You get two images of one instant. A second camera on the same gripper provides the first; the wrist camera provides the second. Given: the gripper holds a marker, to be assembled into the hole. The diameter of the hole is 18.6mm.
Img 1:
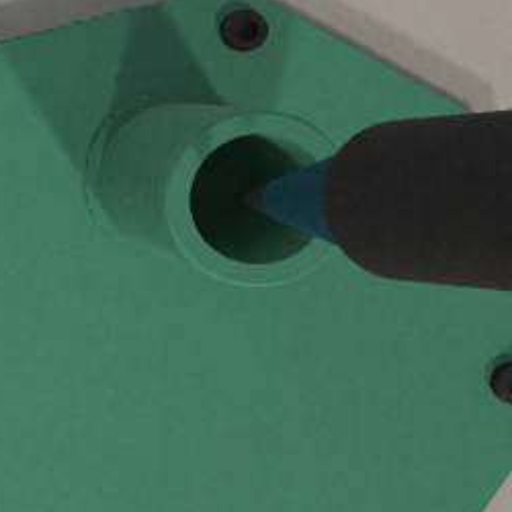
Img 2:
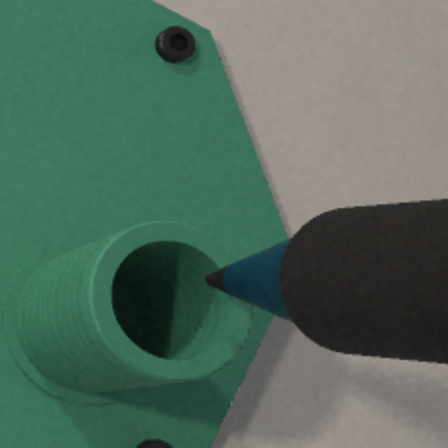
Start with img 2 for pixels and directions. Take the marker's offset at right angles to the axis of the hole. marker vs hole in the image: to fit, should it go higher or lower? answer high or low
low

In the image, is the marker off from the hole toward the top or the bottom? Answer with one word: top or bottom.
top

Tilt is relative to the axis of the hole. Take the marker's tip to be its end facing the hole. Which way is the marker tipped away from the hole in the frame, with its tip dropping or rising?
rising

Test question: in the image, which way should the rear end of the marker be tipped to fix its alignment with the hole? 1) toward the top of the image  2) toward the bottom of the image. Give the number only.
1

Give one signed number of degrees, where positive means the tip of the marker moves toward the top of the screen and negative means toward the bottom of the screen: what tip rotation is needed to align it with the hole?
-8

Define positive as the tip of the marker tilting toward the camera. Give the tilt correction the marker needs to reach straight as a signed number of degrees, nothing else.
2

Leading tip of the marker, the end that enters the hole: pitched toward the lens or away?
Away

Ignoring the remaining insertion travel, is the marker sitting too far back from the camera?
Yes.

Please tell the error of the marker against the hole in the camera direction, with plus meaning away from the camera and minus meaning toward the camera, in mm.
+3.5 mm
